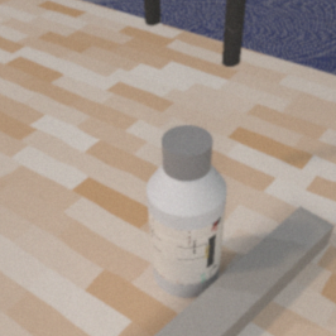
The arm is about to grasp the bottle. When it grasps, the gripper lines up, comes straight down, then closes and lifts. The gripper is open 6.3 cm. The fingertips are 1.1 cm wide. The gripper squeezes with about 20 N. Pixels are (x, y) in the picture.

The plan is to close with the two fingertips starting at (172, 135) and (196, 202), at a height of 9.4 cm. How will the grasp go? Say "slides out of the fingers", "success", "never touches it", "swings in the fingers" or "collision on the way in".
success
